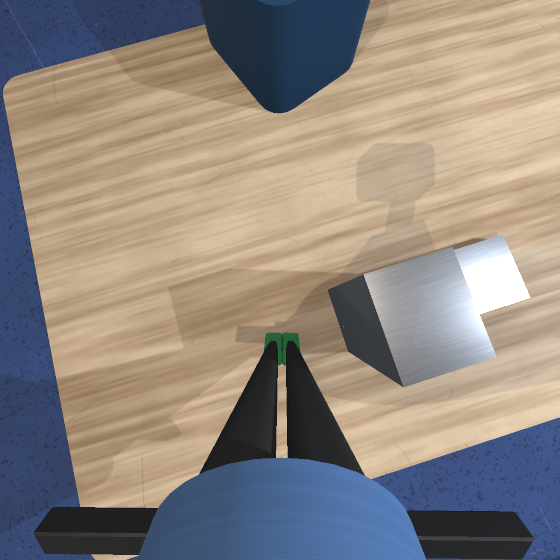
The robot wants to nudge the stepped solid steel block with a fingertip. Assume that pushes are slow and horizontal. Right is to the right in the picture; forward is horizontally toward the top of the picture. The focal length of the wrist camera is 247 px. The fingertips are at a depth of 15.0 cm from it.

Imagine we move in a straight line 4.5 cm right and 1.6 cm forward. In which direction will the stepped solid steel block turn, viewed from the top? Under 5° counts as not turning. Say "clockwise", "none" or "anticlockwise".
none

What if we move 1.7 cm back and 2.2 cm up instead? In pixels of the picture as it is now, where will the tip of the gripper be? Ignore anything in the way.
[282, 379]

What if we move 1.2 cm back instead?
[282, 359]
